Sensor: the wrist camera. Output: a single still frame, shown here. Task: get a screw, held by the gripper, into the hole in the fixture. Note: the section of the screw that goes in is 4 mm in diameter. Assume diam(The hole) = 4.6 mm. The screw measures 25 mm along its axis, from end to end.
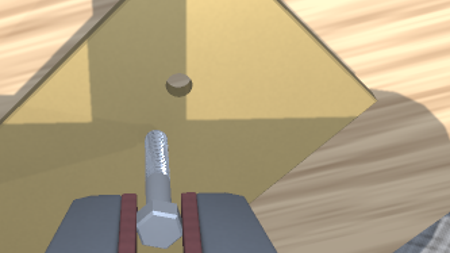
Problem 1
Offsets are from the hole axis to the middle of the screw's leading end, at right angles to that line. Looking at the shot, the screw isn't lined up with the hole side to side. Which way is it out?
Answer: Left
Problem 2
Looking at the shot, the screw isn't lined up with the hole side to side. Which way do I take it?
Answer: Right
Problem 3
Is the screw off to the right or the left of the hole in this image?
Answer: The left
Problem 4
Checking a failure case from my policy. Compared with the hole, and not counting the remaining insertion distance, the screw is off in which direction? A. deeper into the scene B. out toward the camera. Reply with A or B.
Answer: A
